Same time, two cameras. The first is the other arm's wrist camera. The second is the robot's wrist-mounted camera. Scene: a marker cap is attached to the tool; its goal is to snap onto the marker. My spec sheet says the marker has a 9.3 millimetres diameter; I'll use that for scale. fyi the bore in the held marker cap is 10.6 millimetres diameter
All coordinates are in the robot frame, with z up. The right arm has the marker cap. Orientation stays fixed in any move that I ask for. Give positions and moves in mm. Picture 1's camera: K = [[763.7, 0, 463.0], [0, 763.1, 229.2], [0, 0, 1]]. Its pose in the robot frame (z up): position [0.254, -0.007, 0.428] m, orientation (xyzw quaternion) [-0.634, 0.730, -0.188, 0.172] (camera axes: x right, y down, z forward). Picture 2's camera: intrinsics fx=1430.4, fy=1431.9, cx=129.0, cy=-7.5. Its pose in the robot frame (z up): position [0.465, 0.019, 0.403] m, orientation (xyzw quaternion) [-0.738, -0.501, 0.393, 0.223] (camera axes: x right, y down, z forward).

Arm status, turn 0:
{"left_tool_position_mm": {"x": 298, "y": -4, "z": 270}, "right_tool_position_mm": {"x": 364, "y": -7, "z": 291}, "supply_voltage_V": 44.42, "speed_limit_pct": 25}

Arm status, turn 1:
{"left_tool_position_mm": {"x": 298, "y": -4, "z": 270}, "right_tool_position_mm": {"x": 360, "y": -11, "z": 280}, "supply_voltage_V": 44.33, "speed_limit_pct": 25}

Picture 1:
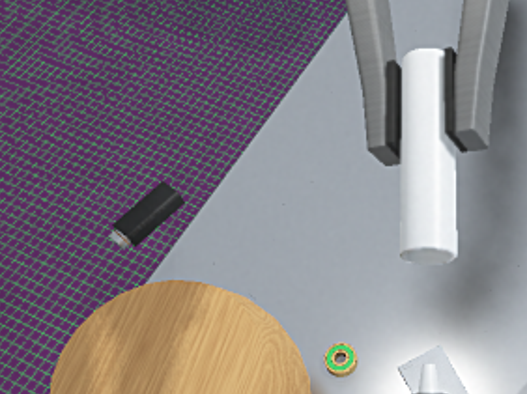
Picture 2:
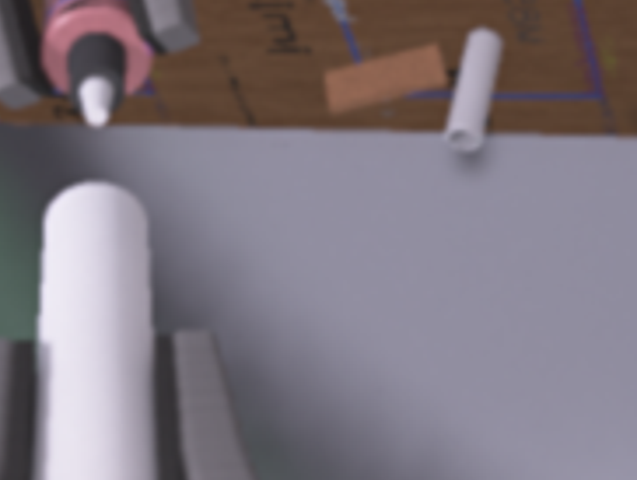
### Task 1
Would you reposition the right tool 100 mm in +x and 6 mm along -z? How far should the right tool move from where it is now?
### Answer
{"x": 100, "y": 0, "z": -6}
